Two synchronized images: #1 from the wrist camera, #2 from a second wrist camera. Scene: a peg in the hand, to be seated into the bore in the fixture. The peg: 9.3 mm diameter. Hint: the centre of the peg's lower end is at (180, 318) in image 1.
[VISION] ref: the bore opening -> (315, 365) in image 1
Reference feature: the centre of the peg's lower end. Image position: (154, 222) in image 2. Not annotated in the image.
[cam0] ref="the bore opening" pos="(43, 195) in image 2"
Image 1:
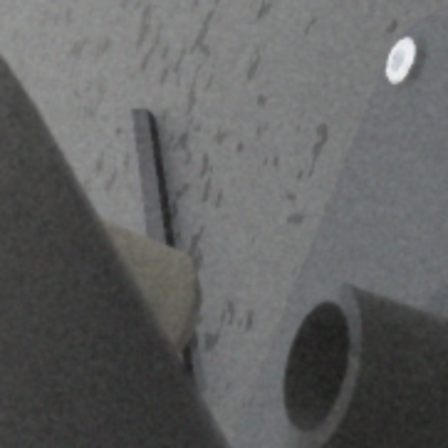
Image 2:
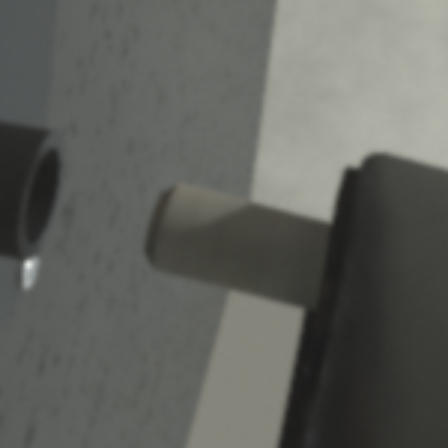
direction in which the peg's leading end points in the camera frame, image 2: [-0.96, -0.26, -0.05]
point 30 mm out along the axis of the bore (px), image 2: (328, 246)
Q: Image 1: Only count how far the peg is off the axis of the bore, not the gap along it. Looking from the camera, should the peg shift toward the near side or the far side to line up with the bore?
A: Far side
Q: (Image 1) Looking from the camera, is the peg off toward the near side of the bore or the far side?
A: Near side
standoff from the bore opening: 12 mm
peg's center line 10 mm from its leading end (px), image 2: (247, 247)
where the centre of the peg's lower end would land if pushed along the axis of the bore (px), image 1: (321, 366)
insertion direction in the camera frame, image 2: [-0.98, -0.18, -0.04]
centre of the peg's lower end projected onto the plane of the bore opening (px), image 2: (40, 202)
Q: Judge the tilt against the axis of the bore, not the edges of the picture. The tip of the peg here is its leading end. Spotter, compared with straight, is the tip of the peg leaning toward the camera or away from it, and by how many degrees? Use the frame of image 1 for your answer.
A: Away from the camera, 2°
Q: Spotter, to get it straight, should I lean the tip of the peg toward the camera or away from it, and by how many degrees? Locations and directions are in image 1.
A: Toward the camera, 2°
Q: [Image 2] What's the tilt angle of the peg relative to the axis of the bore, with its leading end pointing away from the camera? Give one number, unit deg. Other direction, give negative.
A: -1
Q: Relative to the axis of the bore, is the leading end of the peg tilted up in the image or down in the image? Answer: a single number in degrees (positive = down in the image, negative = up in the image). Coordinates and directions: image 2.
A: -4
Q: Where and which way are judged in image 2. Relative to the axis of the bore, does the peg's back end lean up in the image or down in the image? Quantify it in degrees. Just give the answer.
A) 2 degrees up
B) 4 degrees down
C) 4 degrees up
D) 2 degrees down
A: B
